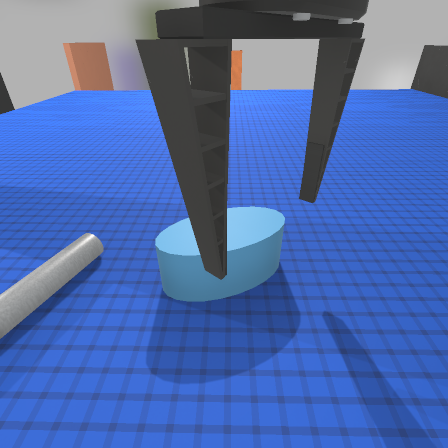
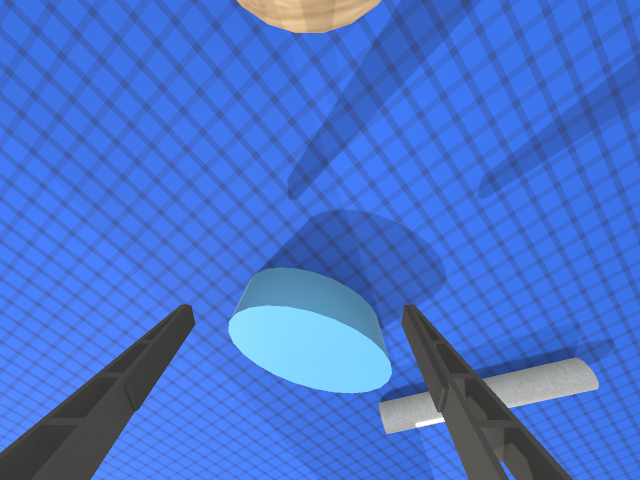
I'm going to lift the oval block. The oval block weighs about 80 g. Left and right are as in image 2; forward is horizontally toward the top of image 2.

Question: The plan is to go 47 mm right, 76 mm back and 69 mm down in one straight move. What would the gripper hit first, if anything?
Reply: The oval block
